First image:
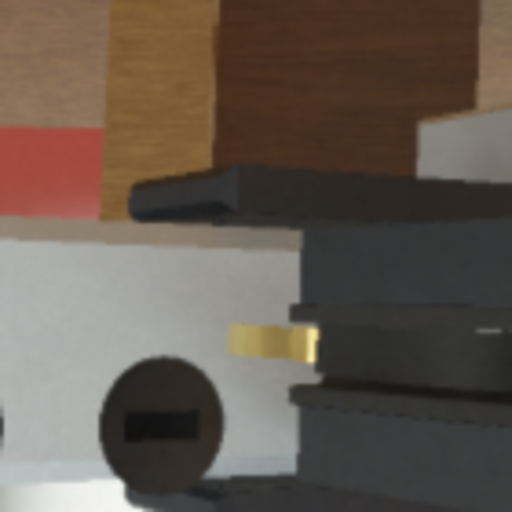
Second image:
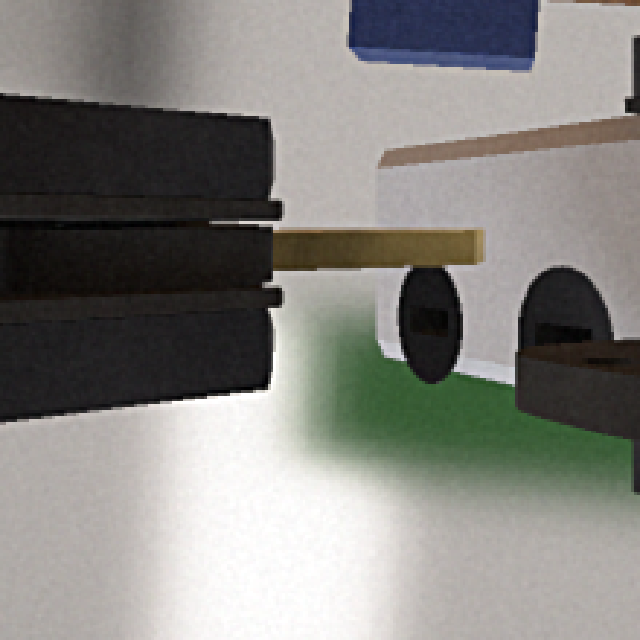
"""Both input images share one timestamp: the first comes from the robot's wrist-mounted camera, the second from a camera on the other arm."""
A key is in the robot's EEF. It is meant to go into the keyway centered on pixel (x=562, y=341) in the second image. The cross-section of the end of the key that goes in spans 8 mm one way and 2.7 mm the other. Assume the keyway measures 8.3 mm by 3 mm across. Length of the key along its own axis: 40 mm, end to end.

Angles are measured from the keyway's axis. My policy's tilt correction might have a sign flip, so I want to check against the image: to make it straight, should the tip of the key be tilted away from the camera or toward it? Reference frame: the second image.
The tip should be tilted toward the camera.
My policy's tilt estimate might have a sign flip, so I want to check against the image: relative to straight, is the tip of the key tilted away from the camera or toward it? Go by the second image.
The tip is tilted away from the camera.
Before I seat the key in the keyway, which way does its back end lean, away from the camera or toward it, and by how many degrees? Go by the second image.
Toward the camera, by 2.2 degrees.
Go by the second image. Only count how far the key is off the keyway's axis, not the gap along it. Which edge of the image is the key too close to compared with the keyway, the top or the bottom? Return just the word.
top
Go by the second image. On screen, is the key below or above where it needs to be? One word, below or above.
above
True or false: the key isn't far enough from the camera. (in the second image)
True
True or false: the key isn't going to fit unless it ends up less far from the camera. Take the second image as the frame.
False
